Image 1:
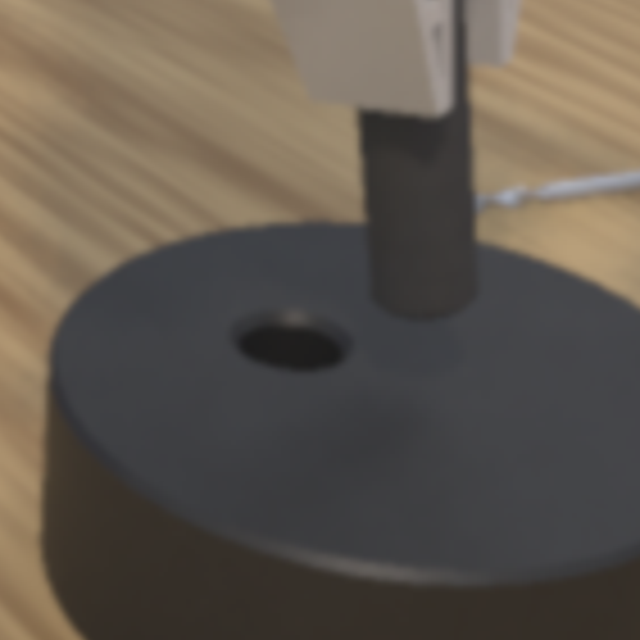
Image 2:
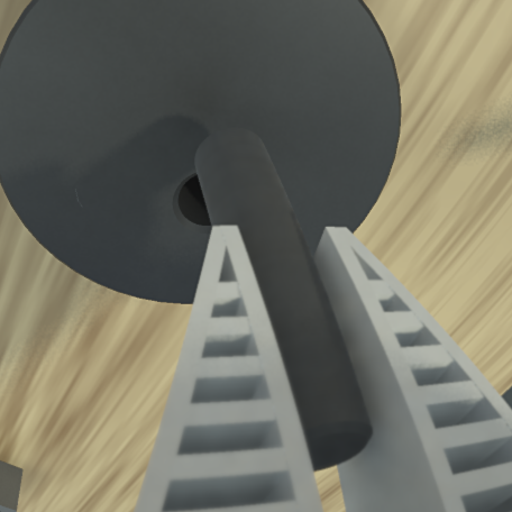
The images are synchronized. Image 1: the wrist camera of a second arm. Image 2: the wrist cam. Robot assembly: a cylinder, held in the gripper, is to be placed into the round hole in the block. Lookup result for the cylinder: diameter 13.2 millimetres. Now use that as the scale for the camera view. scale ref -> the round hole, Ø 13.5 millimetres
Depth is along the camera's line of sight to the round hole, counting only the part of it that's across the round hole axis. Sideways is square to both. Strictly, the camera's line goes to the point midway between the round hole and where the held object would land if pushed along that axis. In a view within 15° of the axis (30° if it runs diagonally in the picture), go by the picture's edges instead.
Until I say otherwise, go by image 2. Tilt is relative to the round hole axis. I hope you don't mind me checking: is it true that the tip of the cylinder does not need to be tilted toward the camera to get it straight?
Yes
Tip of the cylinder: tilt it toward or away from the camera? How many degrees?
Away, 11°
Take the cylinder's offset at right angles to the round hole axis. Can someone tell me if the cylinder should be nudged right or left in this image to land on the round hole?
It should be nudged left.
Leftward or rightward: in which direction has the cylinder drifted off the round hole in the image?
Rightward
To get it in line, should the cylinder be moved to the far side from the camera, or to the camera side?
To the far side from the camera, 15.9 mm.
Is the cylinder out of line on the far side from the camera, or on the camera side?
On the camera side, 15.9 mm.
